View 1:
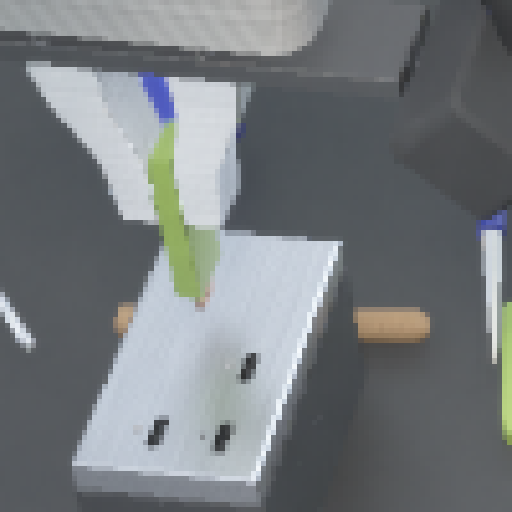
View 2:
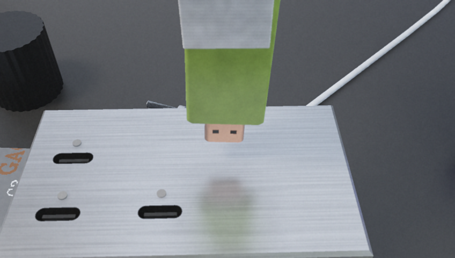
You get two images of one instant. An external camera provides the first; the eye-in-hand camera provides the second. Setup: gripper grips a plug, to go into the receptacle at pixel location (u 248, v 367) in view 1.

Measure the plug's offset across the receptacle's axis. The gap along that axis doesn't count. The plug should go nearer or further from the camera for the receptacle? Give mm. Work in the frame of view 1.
Nearer, 18 mm.
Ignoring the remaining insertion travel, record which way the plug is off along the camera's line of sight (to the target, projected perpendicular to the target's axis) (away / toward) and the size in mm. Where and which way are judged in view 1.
Away, 18 mm
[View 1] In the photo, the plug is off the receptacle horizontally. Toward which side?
The left side
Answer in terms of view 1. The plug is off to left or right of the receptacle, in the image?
Left
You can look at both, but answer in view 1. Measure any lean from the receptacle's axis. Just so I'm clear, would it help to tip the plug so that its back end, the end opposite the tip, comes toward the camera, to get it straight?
Yes
